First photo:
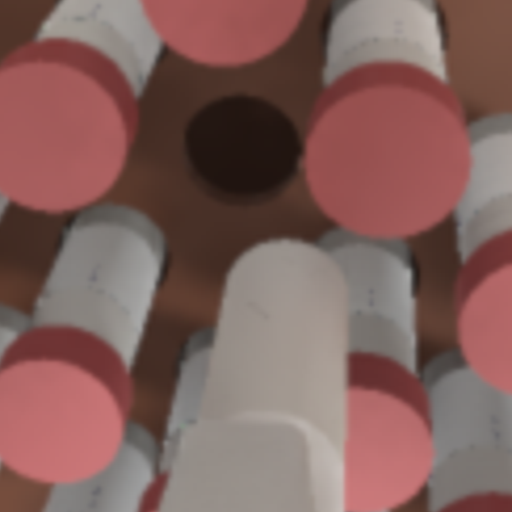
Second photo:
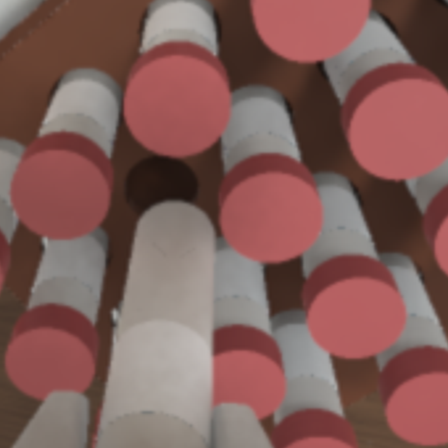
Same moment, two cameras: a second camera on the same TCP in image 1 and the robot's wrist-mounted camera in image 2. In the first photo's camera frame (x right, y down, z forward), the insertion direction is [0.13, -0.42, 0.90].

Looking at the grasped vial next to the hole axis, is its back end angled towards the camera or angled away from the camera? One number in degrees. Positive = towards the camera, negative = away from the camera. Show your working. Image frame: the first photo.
If it were straight, the grasped vial would be seen about 28° from end-on
It's seen about 26° from end-on
Its back end leans 28 - 26 = 2° towards the camera, so its tip points away from the camera
=> 2
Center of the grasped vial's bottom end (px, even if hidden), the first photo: [287, 292]
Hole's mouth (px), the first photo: [241, 151]
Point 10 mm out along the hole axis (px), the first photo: [234, 183]
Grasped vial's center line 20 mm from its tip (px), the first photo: [275, 388]
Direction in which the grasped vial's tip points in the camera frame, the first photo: [0.12, -0.39, 0.91]
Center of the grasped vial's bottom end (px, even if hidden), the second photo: [175, 233]
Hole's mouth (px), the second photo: [161, 189]
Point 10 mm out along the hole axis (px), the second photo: [159, 212]
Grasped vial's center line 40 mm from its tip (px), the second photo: [159, 388]
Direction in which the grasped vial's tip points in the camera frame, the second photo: [0.12, -0.45, 0.88]
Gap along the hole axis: 31.3 mm
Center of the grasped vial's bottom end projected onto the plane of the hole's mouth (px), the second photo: [177, 156]
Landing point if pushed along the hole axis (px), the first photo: [300, 174]
